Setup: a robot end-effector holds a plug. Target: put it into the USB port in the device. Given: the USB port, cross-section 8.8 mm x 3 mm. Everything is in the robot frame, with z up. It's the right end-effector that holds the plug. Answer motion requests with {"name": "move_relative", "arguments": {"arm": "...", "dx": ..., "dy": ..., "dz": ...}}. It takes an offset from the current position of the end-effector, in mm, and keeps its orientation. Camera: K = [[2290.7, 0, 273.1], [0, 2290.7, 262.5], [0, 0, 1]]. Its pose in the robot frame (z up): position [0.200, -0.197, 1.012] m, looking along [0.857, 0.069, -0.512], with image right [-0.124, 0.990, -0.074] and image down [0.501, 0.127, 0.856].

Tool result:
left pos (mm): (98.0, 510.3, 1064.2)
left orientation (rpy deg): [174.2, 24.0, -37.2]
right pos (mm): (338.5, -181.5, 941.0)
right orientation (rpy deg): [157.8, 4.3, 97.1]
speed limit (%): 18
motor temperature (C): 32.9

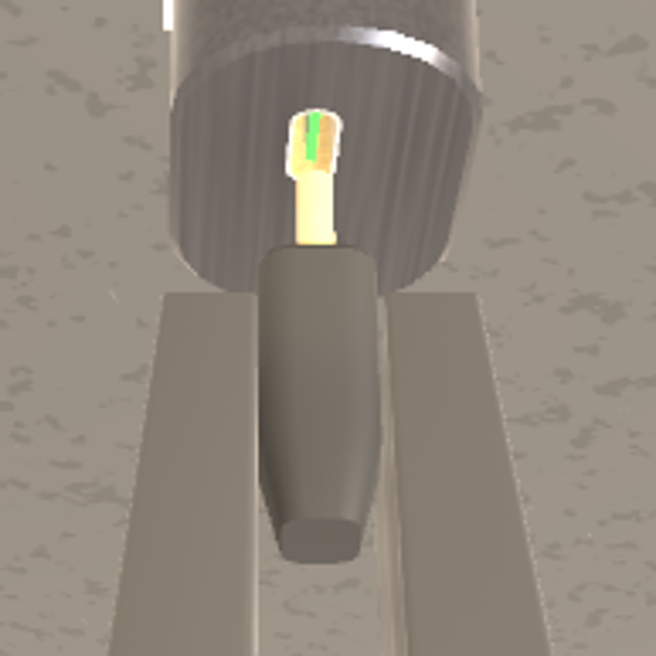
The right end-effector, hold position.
{"name": "move_relative", "arguments": {"arm": "right", "dx": 0.0, "dy": 0.0, "dz": 0.0}}

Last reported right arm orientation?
[157.8, 4.3, 97.1]
